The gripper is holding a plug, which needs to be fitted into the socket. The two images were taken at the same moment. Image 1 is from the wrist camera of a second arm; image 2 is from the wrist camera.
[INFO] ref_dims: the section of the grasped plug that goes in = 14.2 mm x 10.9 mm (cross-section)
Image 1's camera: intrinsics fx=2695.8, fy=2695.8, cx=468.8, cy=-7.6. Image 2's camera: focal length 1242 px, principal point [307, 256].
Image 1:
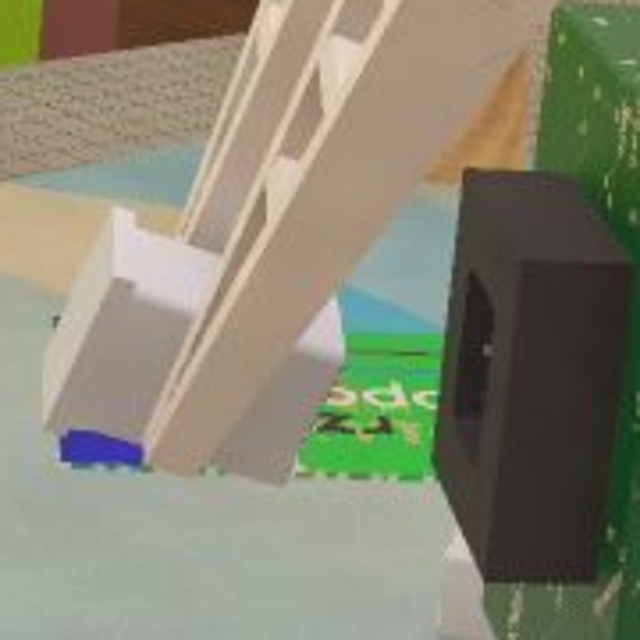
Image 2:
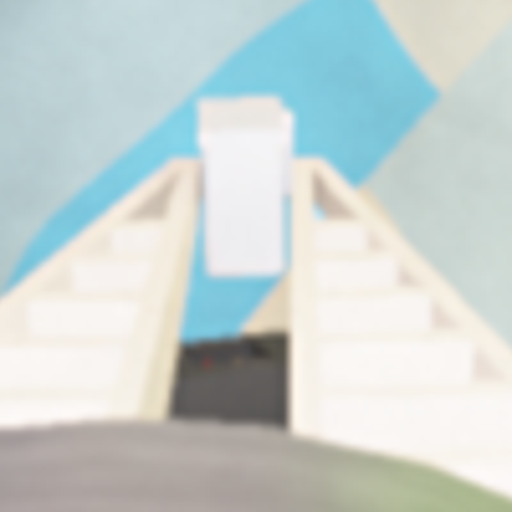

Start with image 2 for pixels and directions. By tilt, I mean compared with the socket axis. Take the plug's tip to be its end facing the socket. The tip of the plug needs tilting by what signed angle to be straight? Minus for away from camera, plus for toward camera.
+16.8°
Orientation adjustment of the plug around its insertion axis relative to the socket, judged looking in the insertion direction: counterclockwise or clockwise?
counterclockwise
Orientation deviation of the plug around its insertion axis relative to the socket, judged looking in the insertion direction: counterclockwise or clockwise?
clockwise
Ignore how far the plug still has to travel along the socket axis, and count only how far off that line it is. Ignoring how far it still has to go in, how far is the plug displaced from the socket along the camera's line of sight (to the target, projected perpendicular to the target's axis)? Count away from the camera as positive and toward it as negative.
+5.2 mm
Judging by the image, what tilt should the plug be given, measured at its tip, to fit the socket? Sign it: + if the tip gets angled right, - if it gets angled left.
2.4°
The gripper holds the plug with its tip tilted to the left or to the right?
The tip is tilted to the left.
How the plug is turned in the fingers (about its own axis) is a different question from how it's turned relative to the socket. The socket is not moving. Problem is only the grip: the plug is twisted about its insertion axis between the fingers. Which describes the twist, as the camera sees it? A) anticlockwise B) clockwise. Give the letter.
A
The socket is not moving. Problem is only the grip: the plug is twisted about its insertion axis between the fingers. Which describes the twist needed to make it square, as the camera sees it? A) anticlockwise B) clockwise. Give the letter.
B
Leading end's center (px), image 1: [310, 390]
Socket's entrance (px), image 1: [473, 367]
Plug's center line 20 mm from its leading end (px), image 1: [88, 319]
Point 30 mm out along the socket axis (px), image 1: [114, 355]
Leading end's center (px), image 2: [244, 255]
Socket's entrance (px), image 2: [226, 352]
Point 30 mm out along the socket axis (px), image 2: [209, 137]
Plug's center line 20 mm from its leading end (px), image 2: [240, 120]
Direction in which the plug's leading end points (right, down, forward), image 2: [0.01, 0.92, 0.39]
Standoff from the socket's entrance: 12.8 mm
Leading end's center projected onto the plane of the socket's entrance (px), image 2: [251, 344]
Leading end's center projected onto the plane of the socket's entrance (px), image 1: [457, 395]
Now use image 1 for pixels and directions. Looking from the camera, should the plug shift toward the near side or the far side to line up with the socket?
Near side
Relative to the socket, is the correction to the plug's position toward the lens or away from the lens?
Toward the lens
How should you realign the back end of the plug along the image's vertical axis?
Tilt it down
